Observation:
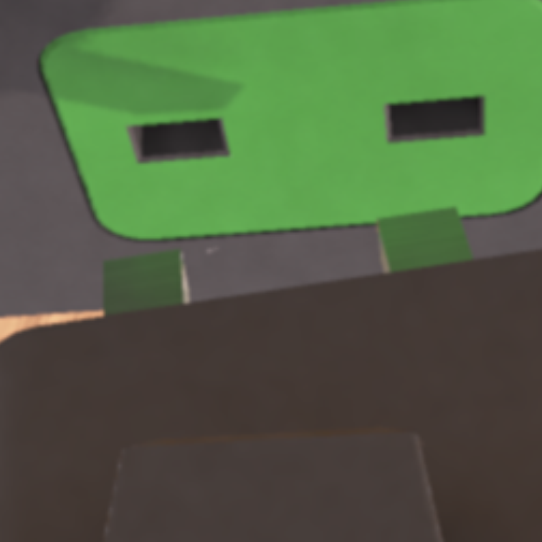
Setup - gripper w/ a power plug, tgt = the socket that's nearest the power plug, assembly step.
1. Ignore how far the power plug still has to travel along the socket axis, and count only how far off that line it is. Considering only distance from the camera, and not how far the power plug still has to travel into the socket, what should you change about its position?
Move it farther from the camera
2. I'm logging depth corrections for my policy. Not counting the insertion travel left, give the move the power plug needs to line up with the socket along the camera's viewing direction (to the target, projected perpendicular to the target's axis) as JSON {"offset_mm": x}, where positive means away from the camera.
{"offset_mm": 3.7}
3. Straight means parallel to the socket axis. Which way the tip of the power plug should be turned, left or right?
It should be turned to the right.
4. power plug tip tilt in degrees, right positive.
-4
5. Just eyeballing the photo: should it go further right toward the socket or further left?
It should go further right.
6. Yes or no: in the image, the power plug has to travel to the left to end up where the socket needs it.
No
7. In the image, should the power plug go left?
No
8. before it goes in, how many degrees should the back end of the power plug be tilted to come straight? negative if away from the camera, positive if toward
-27°
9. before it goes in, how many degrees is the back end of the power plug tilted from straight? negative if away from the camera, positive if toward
+27°
